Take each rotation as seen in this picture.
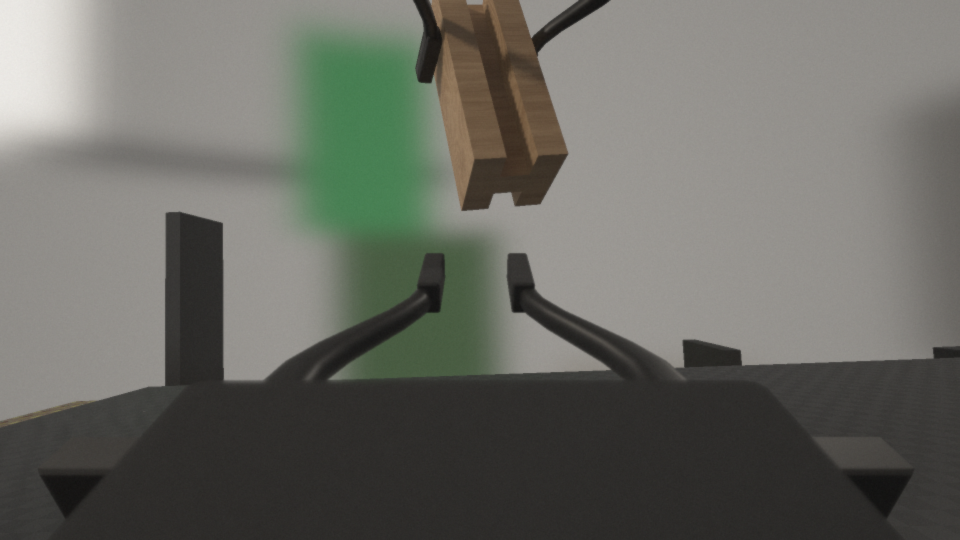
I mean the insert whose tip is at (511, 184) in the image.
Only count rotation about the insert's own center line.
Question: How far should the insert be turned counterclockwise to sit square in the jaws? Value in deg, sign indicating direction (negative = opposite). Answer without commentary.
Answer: -10

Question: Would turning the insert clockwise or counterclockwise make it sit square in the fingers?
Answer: Clockwise
